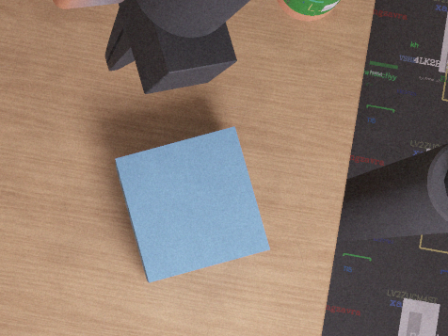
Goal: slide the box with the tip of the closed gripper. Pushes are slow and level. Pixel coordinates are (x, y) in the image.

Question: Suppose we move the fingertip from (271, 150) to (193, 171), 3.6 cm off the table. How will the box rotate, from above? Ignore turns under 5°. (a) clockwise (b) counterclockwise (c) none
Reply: b
